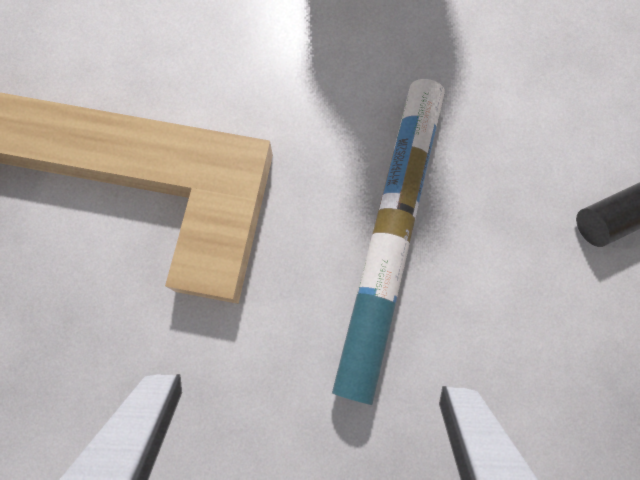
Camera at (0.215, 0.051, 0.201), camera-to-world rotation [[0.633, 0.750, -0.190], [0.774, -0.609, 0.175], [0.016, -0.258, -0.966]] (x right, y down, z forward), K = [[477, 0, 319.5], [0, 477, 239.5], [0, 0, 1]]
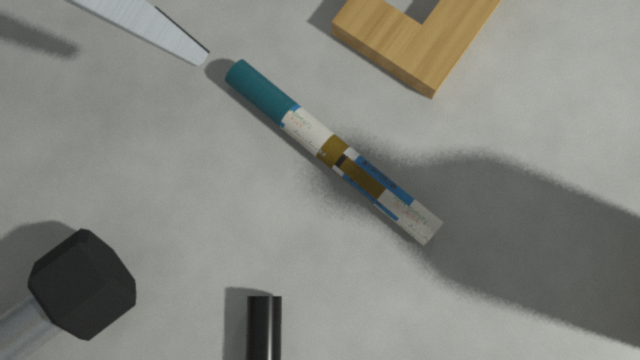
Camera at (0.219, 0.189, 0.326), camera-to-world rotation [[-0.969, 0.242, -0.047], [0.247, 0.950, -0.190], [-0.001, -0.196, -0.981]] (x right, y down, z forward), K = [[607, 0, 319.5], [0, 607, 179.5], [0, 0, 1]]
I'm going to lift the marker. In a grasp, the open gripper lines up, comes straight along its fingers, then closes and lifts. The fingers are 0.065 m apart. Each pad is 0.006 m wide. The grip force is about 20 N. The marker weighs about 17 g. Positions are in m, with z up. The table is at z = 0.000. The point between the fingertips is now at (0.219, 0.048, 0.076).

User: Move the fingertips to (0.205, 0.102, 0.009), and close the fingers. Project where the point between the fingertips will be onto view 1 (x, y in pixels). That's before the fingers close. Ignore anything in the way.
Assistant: (392, 266)

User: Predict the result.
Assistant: It's held firmly, and lifts cleanly.

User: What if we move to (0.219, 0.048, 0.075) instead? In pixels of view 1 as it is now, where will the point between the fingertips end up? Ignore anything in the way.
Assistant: (311, 388)

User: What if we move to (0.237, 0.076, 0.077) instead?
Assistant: (444, 374)
